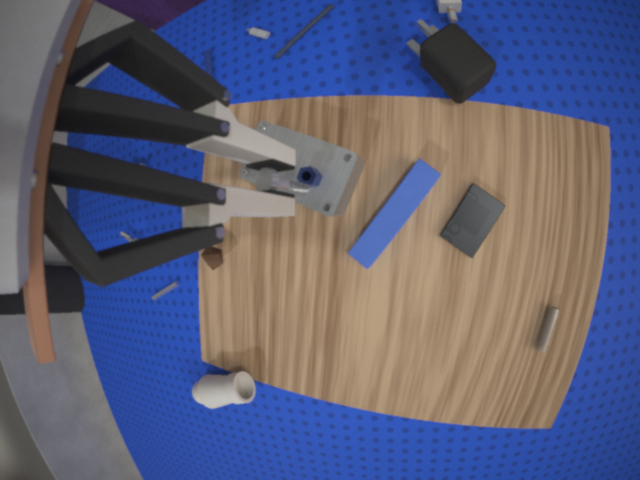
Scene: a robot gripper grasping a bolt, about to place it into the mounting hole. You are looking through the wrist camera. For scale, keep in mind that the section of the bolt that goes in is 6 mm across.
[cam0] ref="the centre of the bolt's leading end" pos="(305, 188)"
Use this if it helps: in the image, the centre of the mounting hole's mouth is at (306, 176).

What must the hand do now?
Swing the bolt's tail end 18.1° toward the viewer, pivoting on its tip. Shift the bolt 8.0 mm toward the top of the picture and 5.5 mm away from the viewer. Then push it straight in.
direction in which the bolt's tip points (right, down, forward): [0.60, 0.00, 0.80]
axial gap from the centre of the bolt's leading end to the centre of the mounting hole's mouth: 8.7 mm
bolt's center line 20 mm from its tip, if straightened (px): (292, 186)
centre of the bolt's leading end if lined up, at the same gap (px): (301, 174)
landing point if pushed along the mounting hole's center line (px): (310, 189)
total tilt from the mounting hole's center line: 18.1°
